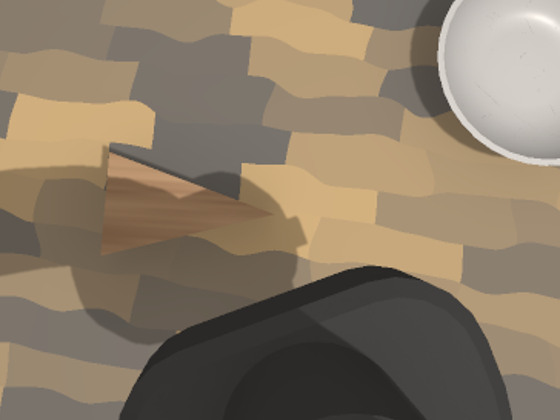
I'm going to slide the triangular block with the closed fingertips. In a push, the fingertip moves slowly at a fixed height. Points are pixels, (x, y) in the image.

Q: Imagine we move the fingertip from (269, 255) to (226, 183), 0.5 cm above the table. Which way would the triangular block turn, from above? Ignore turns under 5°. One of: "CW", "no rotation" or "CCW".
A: CCW
